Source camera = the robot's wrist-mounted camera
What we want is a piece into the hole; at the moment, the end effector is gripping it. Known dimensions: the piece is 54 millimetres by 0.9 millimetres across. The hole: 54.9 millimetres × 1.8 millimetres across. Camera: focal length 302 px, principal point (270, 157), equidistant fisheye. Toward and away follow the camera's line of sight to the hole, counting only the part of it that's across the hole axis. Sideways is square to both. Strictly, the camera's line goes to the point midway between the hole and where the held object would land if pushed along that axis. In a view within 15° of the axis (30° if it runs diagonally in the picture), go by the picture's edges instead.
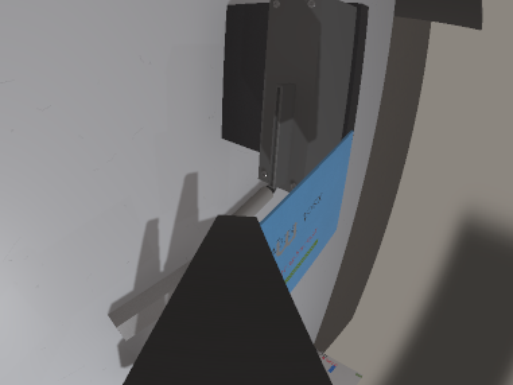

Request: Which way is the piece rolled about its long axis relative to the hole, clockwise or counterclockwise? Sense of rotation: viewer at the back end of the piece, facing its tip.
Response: clockwise
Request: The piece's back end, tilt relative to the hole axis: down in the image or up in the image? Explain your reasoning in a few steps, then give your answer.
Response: Tip at (343, 185)
50 mm back along its center line: (281, 263)
If it were straight, that would be at (270, 236)
The difference has a component of 30.5 px down in the image
At about 3.04 px/mm, that's 30.5 / 3.04 = 10.0 mm
Its back end leans asin(10.0 / 50) = 12° that way, so its tip points up in the image
=> down
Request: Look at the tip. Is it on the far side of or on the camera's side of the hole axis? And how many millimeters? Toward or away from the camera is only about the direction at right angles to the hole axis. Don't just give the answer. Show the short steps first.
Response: Tip at (343, 185), hole at (274, 139)
Gap along the axis ≈ 8.2 mm
Pushed straight in, it lands at (351, 179)
Its miss has a component of 53.1 px towards the camera
Scale that way ≈ 1.66 px/mm
Offset = 53.1 / 1.66 = 32.0 mm
=> camera's side, 32.0 mm
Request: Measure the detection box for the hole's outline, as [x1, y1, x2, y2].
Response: [270, 88, 280, 185]
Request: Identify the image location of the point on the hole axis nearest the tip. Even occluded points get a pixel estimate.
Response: (264, 142)
